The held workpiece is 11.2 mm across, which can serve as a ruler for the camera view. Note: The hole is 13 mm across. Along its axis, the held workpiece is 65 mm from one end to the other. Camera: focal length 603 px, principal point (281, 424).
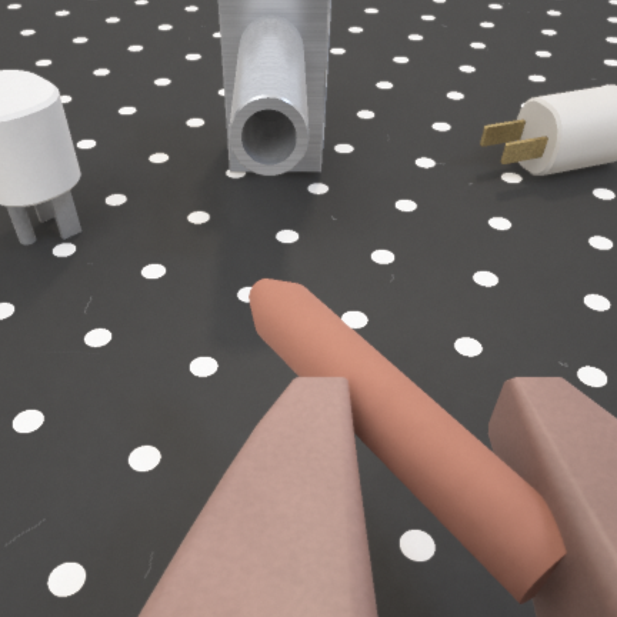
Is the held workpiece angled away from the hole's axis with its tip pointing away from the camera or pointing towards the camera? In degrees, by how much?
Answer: 3° away

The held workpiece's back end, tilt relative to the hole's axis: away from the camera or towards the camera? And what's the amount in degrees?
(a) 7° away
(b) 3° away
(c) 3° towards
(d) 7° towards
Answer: c

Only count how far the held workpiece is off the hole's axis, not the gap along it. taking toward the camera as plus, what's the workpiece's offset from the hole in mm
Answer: -0.8 mm

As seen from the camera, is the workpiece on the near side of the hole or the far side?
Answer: far

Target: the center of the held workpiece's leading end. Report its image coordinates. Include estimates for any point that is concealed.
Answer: (261, 292)

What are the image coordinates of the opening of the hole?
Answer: (269, 138)

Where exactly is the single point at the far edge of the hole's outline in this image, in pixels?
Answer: (268, 164)

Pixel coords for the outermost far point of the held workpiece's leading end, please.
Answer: (261, 304)

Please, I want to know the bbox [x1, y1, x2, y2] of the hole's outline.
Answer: [241, 109, 296, 164]

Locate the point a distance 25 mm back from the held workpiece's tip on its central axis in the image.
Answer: (349, 375)

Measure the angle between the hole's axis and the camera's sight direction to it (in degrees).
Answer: 25

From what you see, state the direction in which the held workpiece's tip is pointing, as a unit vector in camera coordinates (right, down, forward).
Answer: [-0.56, -0.63, 0.54]

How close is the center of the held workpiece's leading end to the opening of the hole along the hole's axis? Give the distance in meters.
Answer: 0.0565 m

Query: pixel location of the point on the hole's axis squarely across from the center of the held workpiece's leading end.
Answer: (264, 288)

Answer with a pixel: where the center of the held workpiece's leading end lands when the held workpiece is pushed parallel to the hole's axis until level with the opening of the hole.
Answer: (266, 141)
